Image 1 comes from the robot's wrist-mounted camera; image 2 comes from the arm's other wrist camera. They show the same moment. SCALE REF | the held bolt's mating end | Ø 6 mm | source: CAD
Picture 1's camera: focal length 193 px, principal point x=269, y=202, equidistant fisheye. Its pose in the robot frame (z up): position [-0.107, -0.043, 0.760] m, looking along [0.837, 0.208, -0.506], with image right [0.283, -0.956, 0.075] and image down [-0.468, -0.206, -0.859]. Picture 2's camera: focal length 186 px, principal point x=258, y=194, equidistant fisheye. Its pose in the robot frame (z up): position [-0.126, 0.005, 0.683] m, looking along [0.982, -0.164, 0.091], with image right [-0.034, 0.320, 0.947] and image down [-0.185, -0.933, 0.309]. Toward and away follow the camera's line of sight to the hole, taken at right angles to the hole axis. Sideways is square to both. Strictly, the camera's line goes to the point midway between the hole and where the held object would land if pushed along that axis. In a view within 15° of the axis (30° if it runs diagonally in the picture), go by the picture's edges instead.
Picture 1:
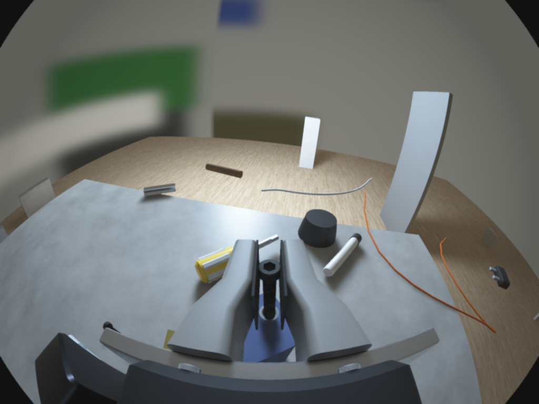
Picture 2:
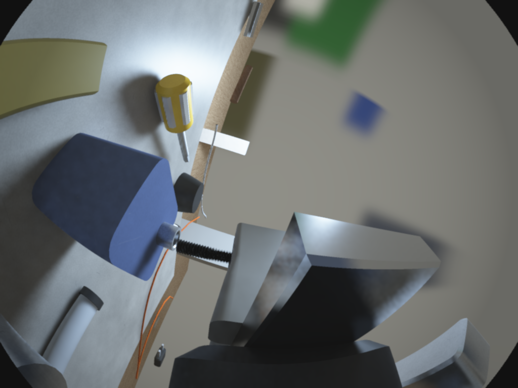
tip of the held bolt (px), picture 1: x=269, y=315
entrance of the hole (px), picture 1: x=269, y=312
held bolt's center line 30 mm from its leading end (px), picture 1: x=269, y=280
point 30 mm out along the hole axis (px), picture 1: x=274, y=281
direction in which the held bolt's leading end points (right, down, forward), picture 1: [0.00, 0.89, 0.46]
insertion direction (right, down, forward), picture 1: [-0.08, 0.86, 0.51]
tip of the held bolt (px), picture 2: x=178, y=245
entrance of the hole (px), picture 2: x=176, y=239
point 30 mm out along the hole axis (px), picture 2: x=243, y=261
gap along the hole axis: 2.0 mm
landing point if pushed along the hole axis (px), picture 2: x=173, y=243
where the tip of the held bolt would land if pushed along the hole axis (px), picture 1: x=269, y=317
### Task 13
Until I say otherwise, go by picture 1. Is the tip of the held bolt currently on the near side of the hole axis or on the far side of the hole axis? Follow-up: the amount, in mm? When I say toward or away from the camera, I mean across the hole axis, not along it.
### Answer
near side, 3.0 mm
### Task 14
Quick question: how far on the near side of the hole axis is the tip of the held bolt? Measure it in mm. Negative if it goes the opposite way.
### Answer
3.0
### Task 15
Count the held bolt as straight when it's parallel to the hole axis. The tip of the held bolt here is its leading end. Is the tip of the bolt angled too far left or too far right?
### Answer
Too far right
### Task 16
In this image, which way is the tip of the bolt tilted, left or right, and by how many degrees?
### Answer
Right, 5 degrees
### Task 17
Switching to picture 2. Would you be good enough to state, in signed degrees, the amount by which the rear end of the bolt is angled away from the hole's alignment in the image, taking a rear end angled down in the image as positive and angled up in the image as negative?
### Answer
-5°
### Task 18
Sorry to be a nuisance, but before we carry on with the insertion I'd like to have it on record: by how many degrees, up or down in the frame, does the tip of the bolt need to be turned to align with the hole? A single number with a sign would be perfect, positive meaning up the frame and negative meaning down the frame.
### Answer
+5°
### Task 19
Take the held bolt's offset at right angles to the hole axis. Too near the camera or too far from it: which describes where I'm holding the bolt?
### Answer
Too near the camera.
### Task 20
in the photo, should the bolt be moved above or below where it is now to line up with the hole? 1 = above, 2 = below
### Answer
1
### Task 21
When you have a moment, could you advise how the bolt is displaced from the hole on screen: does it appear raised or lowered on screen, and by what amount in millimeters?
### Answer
Lowered, 2.3 mm
